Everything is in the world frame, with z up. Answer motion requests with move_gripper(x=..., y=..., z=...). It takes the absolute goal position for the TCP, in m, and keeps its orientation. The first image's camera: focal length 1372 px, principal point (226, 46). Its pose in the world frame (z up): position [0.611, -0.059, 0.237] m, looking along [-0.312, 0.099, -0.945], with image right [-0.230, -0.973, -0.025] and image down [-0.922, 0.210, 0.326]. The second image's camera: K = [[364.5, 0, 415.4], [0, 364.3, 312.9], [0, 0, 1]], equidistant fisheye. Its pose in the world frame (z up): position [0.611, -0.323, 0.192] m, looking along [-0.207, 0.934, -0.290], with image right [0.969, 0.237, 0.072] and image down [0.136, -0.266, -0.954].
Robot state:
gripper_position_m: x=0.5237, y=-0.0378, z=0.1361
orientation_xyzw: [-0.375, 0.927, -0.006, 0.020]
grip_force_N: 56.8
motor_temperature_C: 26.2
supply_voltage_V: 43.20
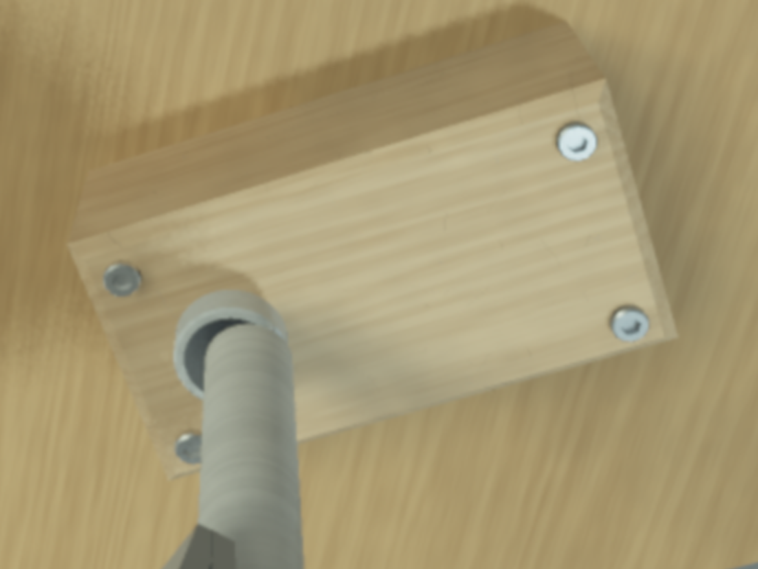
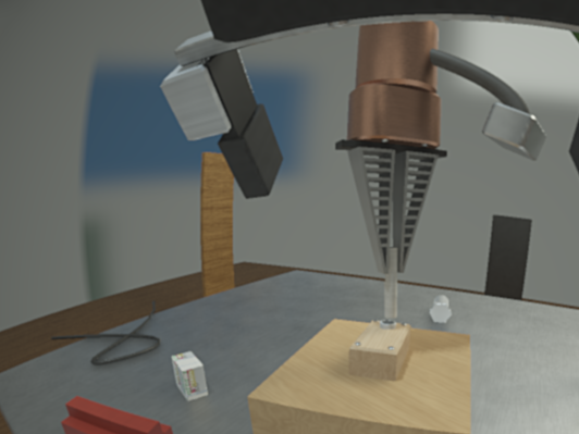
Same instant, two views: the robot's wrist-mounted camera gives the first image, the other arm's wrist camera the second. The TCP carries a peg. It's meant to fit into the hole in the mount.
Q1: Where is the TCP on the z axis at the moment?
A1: 0.1361 m
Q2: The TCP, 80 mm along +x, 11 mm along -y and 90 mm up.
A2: move_gripper(x=0.6037, y=-0.0488, z=0.2261)
